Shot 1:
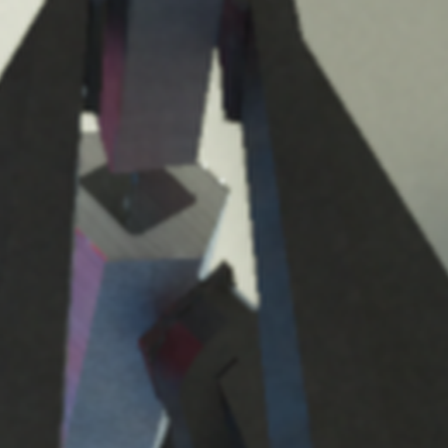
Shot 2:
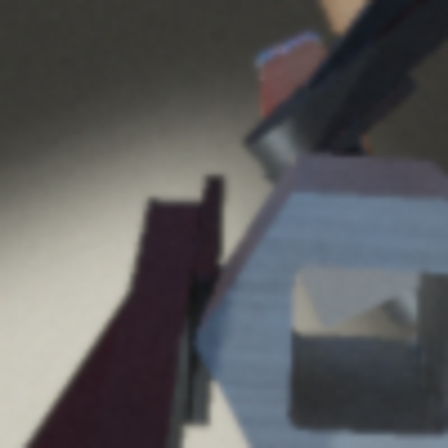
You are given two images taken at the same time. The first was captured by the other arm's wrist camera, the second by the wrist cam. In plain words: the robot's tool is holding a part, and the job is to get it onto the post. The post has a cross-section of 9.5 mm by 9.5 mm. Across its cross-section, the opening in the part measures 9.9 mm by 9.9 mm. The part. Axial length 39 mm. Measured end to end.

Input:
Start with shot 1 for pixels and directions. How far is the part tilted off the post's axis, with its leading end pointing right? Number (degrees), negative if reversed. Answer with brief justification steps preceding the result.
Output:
Leading end at [137, 190]
30 mm back along its center line: [95, 372]
If it were straight, that would be at [114, 369]
The difference has a component of 17.6 px left
At about 8.49 px/mm, that's 17.6 / 8.49 = 2.1 mm
Its back end leans asin(2.1 / 30) = 4° that way, so its leading end points right
So: 4
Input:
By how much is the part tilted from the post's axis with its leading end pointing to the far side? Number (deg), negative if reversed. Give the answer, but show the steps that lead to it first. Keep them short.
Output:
Leading end at [137, 190]
30 mm back along its center line: [95, 372]
If it were straight, that would be at [114, 369]
The difference has a component of 6.2 px to the near side
At about 7.2 px/mm, that's 6.2 / 7.2 = 0.9 mm
Its back end leans asin(0.9 / 30) = 2° that way, so its leading end points to the far side
So: 2
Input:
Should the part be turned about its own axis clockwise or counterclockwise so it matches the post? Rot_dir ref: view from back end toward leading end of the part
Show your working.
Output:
Across its leading end, its midline runs from [77, 133] to [201, 251]
Matched to the post, that would run from [116, 124] to [160, 263]
So it's rolled about 28° clockwise
So: counterclockwise
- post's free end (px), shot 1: [144, 135]
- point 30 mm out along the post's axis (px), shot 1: [120, 324]
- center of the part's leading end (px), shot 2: [356, 273]
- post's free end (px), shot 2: [351, 255]
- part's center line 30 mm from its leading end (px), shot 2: [368, 329]
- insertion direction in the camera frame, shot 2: [-0.03, -0.07, 1.00]
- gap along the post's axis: 8.1 mm
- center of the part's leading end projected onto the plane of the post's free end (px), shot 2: [351, 255]
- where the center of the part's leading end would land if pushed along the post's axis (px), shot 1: [144, 135]
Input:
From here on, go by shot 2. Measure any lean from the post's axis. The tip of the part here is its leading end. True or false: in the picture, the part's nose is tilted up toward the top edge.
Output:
False
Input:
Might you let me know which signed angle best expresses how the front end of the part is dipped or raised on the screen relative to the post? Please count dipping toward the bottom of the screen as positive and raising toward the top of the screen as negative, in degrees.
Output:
+4°
